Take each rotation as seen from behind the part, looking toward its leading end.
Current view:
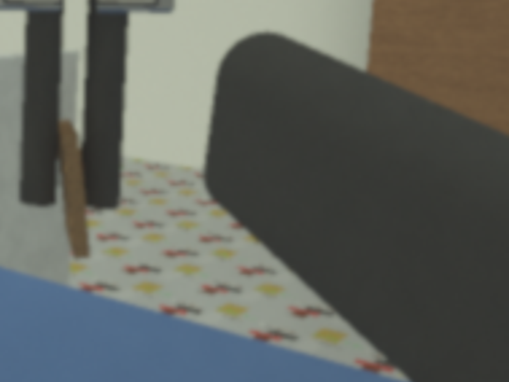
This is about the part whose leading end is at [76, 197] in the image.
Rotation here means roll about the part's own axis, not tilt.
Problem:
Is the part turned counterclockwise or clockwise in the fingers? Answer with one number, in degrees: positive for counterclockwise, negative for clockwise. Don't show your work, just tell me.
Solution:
-8
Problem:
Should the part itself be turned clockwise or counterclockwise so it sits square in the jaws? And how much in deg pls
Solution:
8° counterclockwise
